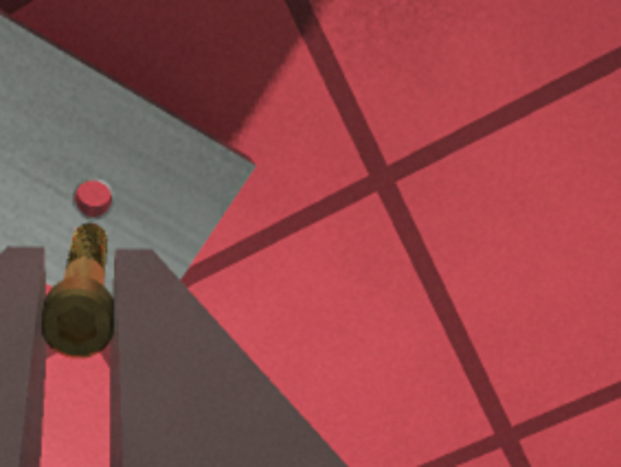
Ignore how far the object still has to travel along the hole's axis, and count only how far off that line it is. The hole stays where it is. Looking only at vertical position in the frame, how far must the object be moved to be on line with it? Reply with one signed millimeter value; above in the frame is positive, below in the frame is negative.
+1.3 mm
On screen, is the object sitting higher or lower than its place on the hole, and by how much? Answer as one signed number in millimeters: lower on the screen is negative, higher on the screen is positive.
-1.3 mm
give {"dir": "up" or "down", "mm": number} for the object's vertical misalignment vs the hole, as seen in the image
{"dir": "down", "mm": 1.3}
